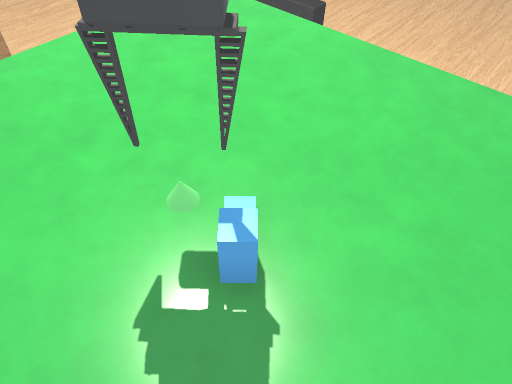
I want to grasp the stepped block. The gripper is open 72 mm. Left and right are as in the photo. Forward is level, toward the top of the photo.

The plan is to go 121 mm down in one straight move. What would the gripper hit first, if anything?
The stepped block
